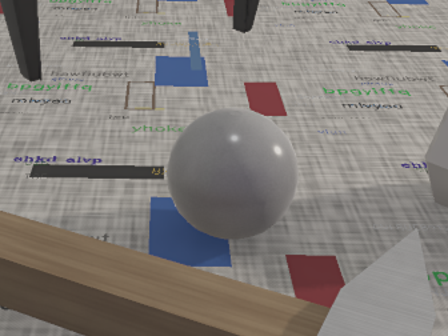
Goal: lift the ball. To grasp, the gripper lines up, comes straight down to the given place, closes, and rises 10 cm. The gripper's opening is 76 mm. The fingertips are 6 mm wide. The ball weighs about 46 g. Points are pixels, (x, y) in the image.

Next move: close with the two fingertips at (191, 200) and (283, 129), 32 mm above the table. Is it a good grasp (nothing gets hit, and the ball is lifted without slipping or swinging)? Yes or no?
Yes
